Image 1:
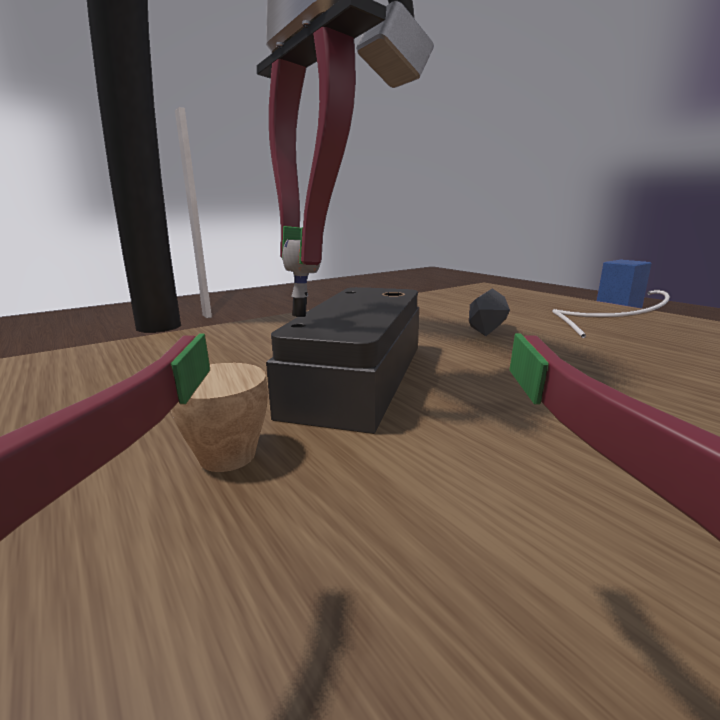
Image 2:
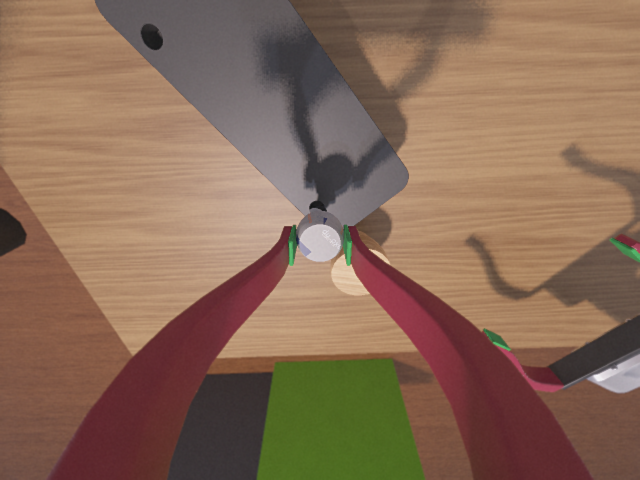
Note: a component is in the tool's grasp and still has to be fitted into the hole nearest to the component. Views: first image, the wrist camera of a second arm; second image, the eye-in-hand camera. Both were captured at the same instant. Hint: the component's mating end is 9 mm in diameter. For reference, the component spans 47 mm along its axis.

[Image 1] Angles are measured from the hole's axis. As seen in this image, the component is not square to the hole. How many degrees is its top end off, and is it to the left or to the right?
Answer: 6.1 degrees, to the right

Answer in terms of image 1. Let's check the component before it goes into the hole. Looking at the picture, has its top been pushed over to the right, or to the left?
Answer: Right

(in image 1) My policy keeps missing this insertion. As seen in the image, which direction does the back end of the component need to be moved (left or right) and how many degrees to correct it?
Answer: Left, 6.1 degrees

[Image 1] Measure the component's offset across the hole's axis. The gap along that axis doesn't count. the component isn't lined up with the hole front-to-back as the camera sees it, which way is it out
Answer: forward, toward the camera

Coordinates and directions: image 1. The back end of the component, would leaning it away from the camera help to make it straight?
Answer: No

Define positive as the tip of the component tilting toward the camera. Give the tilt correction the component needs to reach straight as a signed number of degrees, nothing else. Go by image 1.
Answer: -3.4

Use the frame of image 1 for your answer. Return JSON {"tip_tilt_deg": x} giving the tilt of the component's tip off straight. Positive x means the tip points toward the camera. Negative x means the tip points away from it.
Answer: {"tip_tilt_deg": 3.4}
